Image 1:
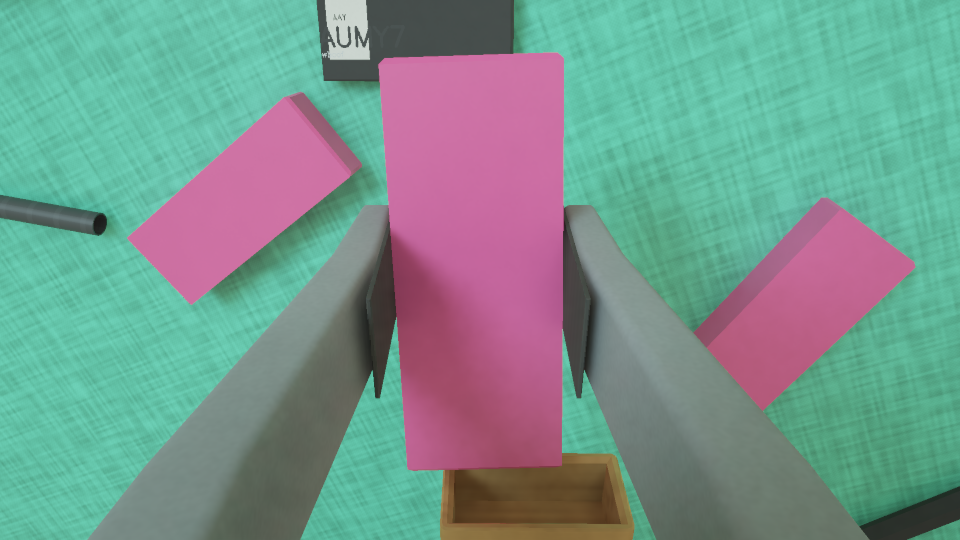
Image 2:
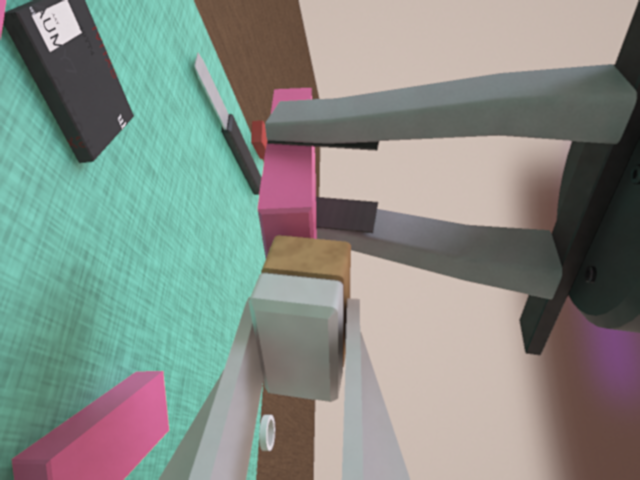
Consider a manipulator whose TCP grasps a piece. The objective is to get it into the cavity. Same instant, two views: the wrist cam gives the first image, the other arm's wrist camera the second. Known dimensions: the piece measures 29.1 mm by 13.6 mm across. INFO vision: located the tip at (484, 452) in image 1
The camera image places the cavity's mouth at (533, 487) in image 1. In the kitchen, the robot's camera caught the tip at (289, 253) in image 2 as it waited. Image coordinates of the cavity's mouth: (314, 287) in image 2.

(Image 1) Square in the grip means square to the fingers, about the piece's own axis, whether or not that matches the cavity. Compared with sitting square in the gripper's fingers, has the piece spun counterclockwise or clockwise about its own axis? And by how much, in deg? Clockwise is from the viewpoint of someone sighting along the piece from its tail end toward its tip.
0°

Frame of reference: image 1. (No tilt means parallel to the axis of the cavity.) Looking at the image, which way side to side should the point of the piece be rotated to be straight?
Left

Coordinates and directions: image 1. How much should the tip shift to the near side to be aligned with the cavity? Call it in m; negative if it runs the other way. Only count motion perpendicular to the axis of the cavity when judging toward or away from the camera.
0.0063

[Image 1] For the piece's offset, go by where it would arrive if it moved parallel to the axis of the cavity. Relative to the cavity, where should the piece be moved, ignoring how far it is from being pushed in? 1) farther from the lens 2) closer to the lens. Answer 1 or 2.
2

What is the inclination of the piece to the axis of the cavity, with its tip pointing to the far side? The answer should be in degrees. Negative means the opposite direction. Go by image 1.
-11

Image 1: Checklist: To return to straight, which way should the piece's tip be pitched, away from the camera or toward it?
The tip should be pitched 11° away from the camera.
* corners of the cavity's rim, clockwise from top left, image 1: (455, 458), (607, 459), (621, 520), (452, 519)
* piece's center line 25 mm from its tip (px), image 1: (480, 334)
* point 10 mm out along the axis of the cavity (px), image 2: (321, 263)
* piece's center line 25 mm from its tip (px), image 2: (292, 198)
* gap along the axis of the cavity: 0.0024 m
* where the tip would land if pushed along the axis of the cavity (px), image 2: (287, 259)
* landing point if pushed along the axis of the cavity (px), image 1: (484, 461)

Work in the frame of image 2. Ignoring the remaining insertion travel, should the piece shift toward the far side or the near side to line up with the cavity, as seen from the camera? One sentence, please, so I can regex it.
It should shift toward the far side.
